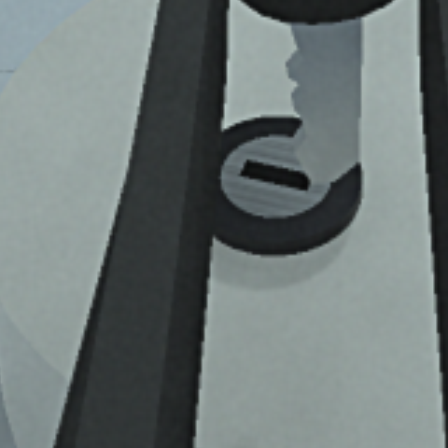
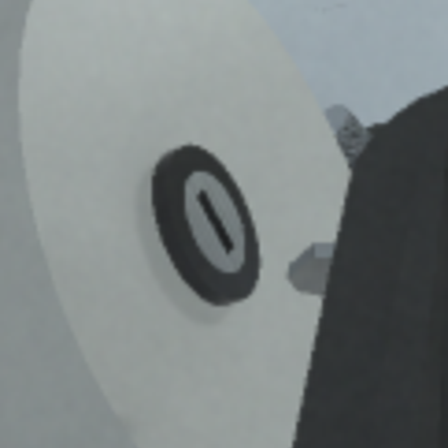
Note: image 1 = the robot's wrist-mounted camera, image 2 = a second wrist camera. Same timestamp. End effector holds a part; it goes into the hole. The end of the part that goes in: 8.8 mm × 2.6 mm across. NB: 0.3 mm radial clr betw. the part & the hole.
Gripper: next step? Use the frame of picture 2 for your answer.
Turn the part 25 degrees clockwise, as seen from its tail end. Shift the part 10.9 mm toward the top of the picture and 5.8 mm to the far side. Then push it straight in.
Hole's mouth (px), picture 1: [276, 175]
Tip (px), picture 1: [321, 175]
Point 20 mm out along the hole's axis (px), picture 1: [274, 60]
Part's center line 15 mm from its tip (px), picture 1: [322, 82]
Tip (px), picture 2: [293, 278]
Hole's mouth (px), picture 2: [215, 221]
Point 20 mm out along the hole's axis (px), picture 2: [337, 172]
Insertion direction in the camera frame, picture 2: [-0.90, 0.37, 0.23]
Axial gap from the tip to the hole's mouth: 10.9 mm
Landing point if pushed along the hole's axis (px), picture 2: [225, 303]
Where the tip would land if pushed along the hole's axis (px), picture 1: [321, 237]
